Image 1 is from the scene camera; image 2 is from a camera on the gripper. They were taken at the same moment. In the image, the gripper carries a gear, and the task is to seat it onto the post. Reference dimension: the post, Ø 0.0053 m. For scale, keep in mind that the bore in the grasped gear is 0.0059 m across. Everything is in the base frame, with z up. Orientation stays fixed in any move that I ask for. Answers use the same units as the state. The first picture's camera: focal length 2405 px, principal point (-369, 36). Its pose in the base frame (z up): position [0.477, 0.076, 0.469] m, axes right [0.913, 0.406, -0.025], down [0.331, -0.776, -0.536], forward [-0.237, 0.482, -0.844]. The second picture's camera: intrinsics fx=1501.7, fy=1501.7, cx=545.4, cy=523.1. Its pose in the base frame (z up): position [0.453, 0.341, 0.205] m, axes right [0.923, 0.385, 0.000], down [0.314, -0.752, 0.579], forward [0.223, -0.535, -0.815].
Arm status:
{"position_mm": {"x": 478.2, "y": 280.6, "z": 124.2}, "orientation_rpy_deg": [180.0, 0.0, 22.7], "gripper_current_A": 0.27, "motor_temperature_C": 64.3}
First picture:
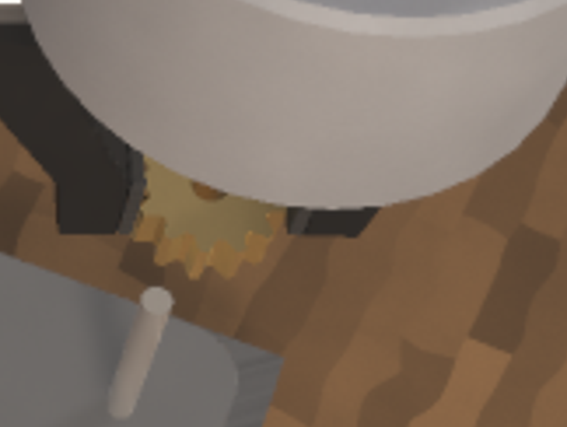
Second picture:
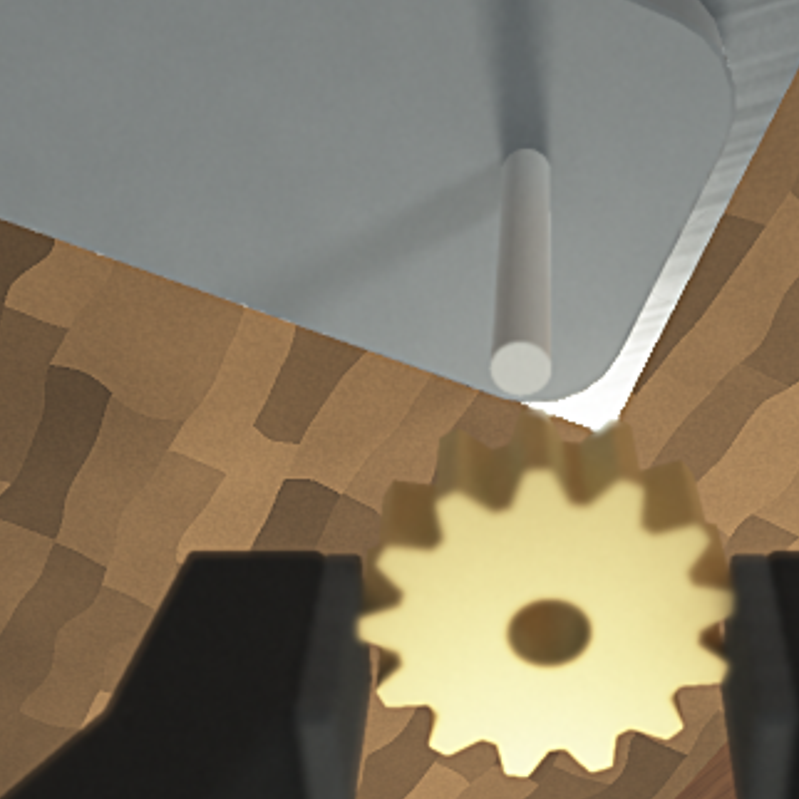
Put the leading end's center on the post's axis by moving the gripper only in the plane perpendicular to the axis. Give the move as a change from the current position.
{"x": -1.5, "y": -1.8, "z": 0.0}
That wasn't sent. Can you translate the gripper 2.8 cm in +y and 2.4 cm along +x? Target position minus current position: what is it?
{"x": 24.0, "y": 28.0, "z": 0.0}
